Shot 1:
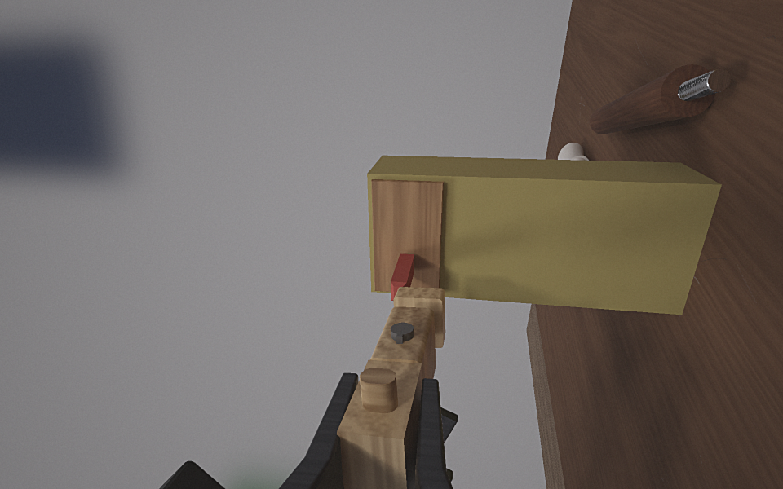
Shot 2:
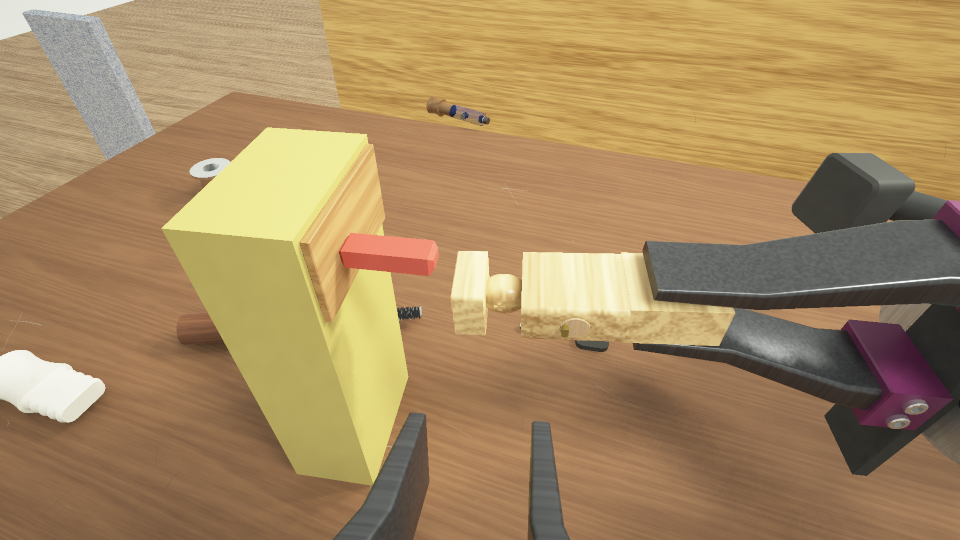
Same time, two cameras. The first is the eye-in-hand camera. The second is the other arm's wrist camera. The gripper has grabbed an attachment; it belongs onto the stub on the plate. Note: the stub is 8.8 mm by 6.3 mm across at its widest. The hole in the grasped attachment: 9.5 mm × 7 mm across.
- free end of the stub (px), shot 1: [398, 293]
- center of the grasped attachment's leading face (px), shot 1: [422, 310]
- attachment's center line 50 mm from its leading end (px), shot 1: [396, 399]
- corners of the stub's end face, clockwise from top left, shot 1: [393, 286], [402, 287], [402, 300], [393, 299]
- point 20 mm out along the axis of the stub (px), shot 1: [389, 322]
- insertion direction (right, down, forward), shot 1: [0.16, -0.40, 0.90]
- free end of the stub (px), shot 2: [436, 258]
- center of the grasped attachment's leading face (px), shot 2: [456, 292]
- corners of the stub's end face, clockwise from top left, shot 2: [437, 247], [438, 256], [434, 269], [433, 260]
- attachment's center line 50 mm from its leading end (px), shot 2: [627, 296]
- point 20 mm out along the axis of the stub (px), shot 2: [504, 265]
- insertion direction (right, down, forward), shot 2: [-0.99, -0.10, 0.11]
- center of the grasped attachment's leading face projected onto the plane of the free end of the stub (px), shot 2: [436, 290]
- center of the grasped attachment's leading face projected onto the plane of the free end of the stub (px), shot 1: [423, 302]
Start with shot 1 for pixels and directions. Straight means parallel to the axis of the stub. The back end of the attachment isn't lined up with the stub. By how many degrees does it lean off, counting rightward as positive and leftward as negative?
-3°
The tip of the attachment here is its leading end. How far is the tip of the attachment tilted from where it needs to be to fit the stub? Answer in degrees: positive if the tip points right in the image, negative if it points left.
+3°
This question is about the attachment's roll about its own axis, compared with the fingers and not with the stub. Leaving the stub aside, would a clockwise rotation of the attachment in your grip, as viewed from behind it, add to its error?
No
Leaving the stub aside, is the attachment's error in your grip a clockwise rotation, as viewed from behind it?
No
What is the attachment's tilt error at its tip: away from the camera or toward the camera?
The tip is off by 3° away from the camera.
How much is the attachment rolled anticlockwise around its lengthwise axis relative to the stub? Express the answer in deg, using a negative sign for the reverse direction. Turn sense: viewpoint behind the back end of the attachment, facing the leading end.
4
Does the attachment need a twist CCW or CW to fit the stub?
It needs a 4° twist CW.
